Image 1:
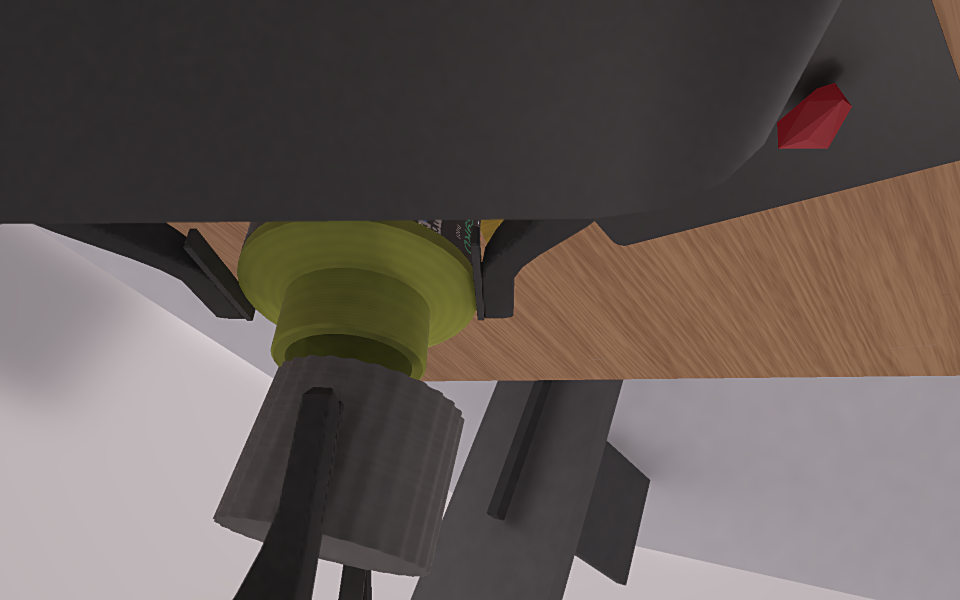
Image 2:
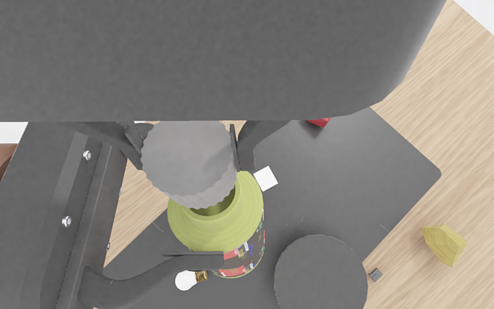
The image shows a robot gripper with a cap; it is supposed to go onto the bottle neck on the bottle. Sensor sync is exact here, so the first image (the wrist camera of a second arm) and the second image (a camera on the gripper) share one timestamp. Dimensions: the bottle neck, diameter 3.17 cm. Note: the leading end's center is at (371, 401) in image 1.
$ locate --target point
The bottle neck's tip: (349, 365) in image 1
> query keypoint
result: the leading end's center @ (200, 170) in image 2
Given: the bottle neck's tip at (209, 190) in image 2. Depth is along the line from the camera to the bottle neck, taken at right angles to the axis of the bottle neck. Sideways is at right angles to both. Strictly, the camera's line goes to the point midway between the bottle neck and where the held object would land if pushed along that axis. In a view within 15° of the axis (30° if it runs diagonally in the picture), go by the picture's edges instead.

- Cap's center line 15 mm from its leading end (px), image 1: (346, 478)
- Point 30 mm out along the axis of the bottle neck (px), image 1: (324, 516)
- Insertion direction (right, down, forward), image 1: [0.02, -0.83, 0.55]
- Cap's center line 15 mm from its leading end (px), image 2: (193, 160)
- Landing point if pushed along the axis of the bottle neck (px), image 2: (203, 179)
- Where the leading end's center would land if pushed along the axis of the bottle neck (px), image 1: (377, 358)

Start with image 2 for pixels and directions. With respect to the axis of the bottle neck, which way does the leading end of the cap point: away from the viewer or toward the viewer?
Away

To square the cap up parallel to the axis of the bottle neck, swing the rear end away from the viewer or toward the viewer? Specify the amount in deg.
10° away

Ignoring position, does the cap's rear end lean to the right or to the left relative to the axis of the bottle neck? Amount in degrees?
4° left

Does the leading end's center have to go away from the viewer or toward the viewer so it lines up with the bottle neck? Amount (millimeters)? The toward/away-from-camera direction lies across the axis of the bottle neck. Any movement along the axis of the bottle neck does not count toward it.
7.2 mm toward

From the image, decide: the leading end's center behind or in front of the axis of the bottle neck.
Behind
